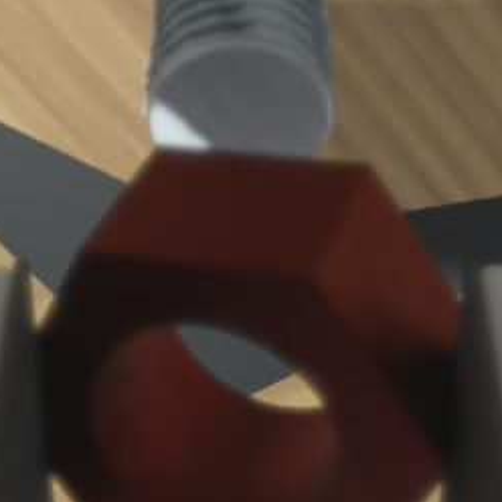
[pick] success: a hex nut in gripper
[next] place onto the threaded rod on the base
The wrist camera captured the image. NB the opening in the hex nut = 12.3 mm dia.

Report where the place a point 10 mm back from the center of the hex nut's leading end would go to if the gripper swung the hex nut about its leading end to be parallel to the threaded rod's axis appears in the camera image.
(280,464)
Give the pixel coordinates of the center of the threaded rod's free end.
(239,119)
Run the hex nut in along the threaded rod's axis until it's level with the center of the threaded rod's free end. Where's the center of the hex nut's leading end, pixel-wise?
(272,121)
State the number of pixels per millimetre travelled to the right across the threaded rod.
16.4
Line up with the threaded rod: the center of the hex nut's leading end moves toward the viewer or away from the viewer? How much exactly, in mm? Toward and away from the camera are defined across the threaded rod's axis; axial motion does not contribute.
toward, 0.2 mm
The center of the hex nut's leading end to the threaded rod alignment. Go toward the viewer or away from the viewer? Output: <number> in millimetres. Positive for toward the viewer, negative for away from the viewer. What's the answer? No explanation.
+0.2
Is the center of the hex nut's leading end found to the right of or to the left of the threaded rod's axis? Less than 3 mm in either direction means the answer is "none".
none
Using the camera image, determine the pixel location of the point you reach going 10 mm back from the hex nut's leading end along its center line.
(213,434)
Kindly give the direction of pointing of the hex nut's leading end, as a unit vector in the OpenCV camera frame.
[0.31, -0.40, 0.86]
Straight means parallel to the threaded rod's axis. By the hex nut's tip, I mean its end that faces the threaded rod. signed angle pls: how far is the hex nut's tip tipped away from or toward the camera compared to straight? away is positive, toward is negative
+9°
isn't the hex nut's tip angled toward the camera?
no
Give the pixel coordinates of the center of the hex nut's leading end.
(276,311)
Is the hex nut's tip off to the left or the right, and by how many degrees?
The right, 18°
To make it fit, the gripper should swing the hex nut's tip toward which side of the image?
Left
